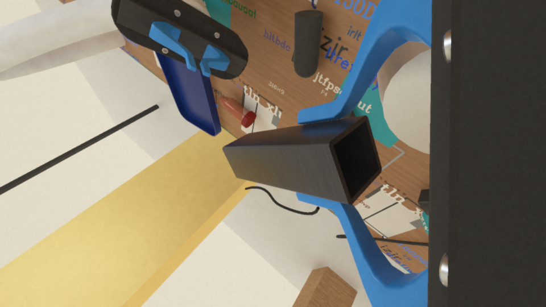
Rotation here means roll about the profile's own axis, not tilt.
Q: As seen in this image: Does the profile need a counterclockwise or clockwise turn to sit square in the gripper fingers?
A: Clockwise

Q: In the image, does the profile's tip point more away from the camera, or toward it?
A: Away
